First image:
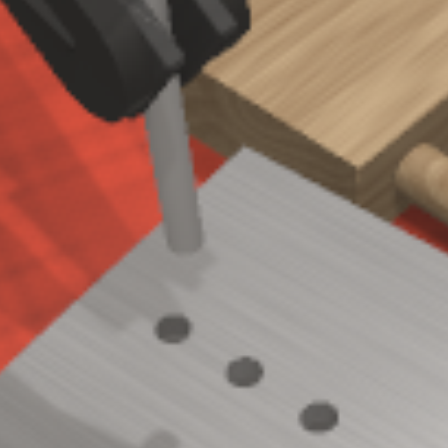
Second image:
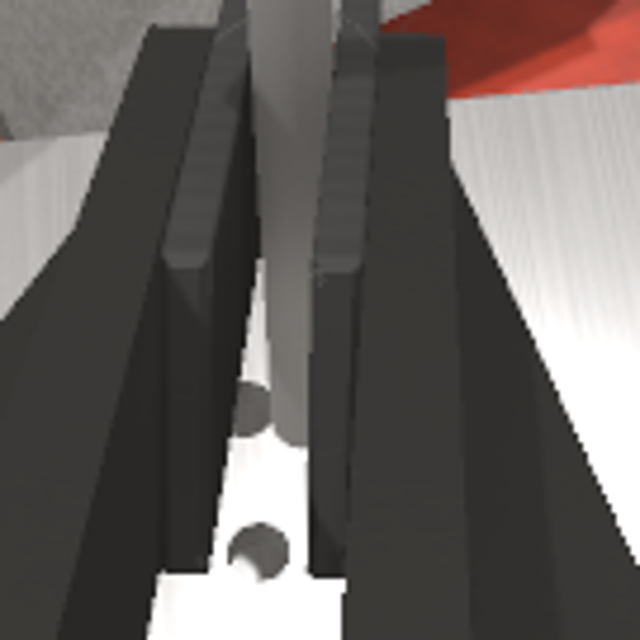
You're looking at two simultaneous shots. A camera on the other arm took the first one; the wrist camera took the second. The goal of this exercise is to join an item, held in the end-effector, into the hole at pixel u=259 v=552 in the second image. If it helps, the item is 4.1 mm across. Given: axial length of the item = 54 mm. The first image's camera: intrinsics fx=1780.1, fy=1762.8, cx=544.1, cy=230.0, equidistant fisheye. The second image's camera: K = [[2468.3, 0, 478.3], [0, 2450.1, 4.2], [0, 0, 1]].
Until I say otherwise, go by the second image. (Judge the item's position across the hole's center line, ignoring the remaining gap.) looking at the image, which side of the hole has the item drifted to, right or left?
right
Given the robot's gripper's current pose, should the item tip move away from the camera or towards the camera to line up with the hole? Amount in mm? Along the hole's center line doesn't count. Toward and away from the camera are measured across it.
2.2 mm away
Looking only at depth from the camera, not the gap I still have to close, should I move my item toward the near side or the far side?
Toward the far side.
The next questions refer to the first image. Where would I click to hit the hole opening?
(244, 372)
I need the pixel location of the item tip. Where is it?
(185, 240)
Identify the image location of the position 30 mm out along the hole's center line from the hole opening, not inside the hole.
(217, 205)
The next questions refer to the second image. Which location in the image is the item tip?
(303, 419)
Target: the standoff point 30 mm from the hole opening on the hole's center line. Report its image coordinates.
(245, 361)
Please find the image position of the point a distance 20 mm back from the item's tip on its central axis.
(298, 263)
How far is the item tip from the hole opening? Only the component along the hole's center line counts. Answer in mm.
25.8 mm
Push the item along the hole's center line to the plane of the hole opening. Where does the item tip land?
(308, 577)
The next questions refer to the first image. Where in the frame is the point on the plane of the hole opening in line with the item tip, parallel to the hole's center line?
(211, 381)
